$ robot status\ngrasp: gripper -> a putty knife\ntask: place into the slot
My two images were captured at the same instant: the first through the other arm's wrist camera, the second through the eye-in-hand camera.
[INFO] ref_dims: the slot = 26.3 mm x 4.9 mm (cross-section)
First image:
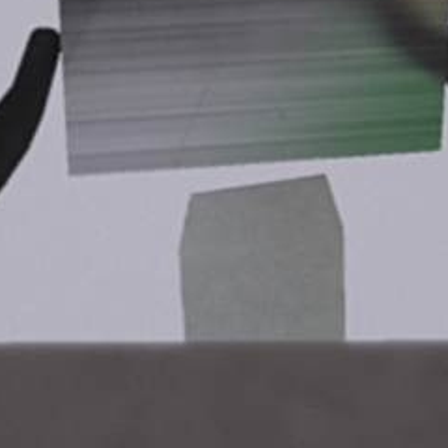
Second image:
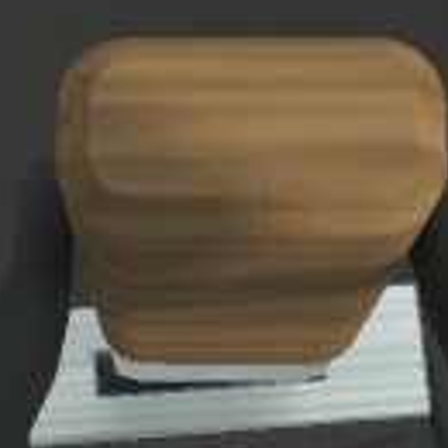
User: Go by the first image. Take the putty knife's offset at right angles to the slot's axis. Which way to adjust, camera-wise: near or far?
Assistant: Far.
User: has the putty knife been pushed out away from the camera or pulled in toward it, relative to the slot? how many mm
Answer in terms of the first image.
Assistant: pulled in toward the camera, 2 mm
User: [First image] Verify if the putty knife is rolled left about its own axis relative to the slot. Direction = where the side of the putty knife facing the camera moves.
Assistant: no
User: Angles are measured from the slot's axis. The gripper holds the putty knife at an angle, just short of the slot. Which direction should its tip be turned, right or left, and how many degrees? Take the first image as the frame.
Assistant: Right, 3 degrees
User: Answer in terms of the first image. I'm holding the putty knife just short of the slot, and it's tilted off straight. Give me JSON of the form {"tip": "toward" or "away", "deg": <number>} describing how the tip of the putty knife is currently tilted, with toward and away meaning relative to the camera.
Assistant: {"tip": "away", "deg": 2}
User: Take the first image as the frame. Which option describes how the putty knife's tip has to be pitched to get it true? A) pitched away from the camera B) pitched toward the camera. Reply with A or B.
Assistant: B
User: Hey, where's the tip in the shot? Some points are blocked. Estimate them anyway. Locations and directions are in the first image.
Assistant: (259, 184)
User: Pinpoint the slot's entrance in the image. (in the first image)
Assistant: (260, 139)
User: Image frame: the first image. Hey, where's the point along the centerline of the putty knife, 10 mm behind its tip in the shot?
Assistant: (262, 252)
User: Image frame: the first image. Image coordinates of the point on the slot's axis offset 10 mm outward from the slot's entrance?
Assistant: (260, 206)
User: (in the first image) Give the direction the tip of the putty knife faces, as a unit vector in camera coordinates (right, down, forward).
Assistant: [-0.06, -0.95, -0.30]
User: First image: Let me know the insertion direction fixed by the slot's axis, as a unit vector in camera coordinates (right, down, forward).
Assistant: [-0.02, -0.94, -0.33]
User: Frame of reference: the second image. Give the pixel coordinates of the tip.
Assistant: (218, 377)
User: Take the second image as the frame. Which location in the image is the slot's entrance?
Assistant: (208, 365)
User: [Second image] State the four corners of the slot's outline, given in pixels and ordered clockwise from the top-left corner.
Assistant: (95, 353), (318, 336), (322, 377), (98, 394)
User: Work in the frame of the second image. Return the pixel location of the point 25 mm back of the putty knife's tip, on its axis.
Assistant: (222, 347)
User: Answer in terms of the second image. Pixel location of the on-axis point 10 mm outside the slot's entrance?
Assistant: (213, 350)
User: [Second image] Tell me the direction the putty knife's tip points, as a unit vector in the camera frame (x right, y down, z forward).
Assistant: [0.02, 0.17, 0.98]
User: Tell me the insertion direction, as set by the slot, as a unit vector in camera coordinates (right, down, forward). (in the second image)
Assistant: [-0.01, 0.21, 0.98]
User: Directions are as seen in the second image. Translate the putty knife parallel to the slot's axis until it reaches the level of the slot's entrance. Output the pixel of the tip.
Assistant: (216, 385)
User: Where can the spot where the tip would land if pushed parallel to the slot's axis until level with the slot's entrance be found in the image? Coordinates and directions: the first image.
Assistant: (259, 146)
